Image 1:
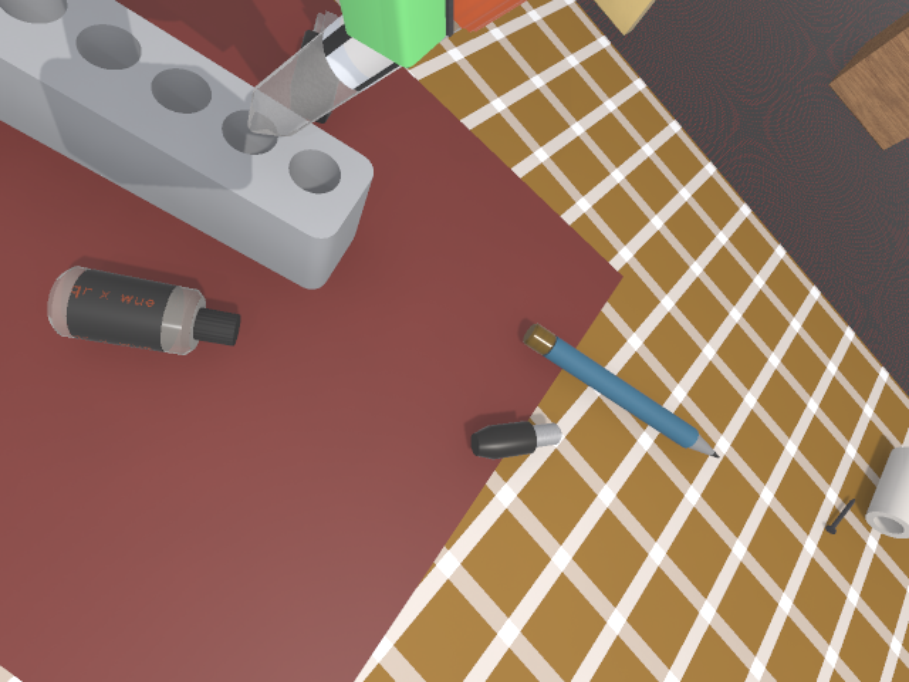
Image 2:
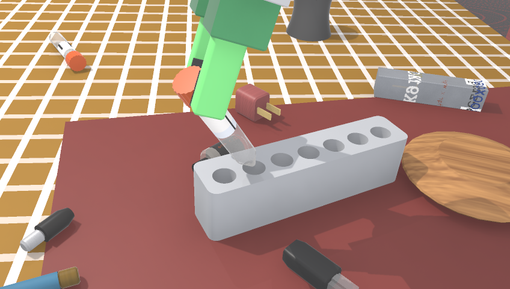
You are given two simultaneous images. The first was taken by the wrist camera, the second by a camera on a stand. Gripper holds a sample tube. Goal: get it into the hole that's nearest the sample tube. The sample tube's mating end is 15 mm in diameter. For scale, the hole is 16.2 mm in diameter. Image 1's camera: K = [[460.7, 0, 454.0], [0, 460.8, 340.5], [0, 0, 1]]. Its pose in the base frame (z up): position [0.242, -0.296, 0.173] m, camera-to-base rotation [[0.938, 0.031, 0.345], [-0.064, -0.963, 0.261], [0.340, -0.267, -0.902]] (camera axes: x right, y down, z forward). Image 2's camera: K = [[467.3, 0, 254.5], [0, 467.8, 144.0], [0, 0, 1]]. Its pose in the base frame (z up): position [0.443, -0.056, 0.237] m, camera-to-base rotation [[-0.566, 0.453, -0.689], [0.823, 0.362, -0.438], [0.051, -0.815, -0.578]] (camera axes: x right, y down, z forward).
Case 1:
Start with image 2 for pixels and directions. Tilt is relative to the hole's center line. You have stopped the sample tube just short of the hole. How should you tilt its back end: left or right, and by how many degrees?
Right, 23°

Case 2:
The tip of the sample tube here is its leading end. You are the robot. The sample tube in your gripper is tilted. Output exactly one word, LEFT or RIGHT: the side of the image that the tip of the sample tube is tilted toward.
RIGHT

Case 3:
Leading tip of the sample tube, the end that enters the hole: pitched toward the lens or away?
Away

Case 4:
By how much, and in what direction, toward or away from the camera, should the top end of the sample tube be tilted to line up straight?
23° away from the camera

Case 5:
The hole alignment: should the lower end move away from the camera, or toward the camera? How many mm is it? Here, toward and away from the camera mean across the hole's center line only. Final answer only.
away, 0.7 mm

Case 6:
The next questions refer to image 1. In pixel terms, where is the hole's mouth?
[250, 132]

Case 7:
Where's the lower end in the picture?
[253, 126]

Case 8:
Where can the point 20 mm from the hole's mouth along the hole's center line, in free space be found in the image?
[246, 82]

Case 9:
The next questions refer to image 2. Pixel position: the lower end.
[252, 164]

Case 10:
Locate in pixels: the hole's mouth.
[253, 167]

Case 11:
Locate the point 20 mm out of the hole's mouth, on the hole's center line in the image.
[255, 143]

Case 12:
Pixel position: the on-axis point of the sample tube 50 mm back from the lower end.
[222, 124]

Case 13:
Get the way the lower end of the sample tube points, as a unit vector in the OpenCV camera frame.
[0.36, 0.51, 0.78]

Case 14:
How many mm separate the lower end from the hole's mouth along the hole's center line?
3.3 mm

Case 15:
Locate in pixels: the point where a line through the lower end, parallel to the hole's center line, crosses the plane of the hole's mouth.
[252, 167]

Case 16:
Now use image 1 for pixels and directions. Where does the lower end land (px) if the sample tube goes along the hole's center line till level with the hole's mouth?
[254, 133]

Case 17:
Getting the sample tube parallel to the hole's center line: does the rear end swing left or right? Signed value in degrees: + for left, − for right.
30
